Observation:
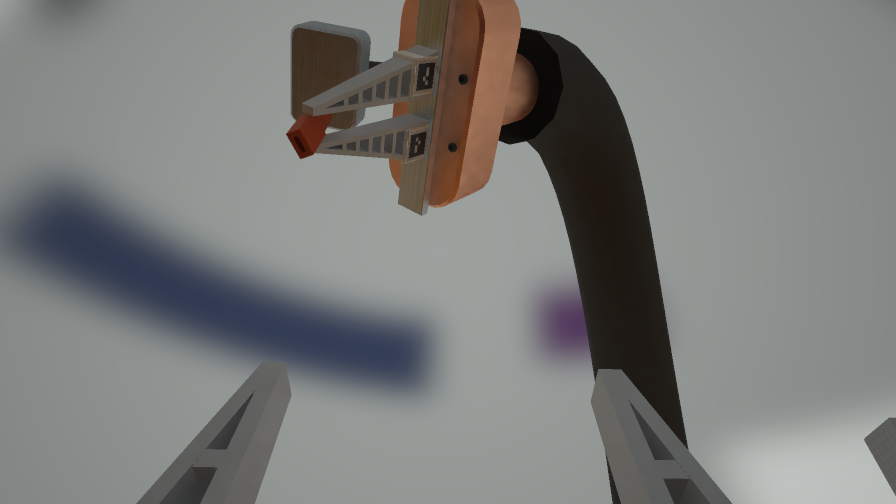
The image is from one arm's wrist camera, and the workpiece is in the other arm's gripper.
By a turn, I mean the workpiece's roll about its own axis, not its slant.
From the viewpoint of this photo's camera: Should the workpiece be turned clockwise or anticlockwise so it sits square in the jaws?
clockwise

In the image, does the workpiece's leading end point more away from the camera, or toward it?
toward

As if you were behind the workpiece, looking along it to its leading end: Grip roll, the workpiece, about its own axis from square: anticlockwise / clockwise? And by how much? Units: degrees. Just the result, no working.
clockwise, 28°

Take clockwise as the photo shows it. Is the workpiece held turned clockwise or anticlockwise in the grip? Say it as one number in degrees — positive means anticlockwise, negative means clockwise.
28

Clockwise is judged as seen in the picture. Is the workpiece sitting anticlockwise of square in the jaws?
yes
